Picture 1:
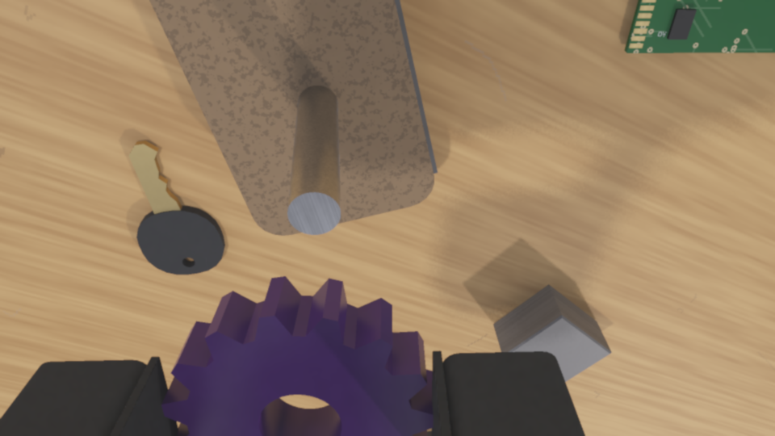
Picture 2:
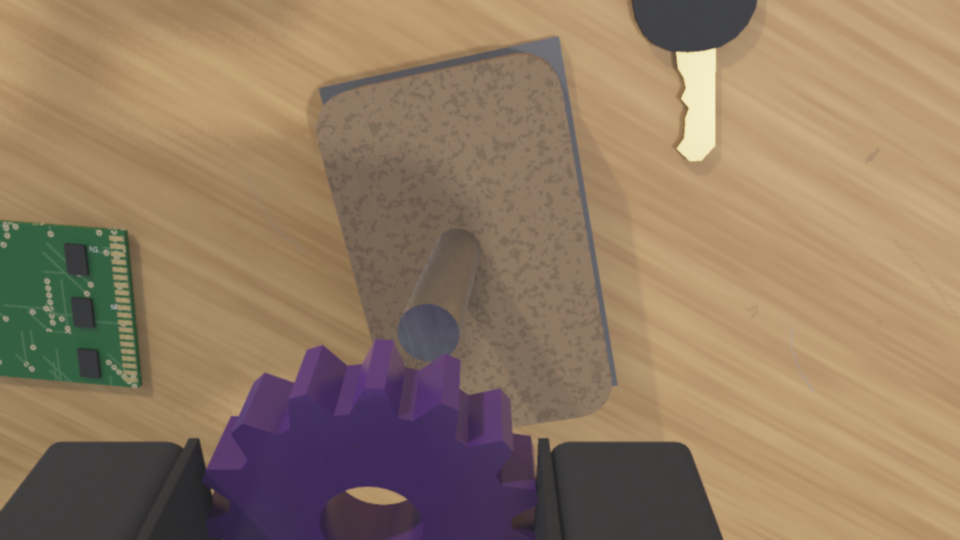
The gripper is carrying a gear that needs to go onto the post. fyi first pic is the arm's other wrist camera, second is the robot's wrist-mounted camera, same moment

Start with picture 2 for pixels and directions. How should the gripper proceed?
Swing the gear's rear end 7.0° to the left and 7.6° toward the viewer, pivoting on its leading end. Then slide it straight on.
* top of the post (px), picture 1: (314, 214)
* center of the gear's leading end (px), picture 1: (307, 380)
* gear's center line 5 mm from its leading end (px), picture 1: (303, 408)
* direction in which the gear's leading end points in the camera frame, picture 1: [0.00, -0.46, 0.89]
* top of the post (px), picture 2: (428, 333)
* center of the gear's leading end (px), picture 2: (380, 469)
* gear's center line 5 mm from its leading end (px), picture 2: (374, 504)
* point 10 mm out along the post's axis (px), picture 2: (418, 360)
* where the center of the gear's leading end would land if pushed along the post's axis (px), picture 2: (429, 333)
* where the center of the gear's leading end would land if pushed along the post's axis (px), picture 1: (313, 214)
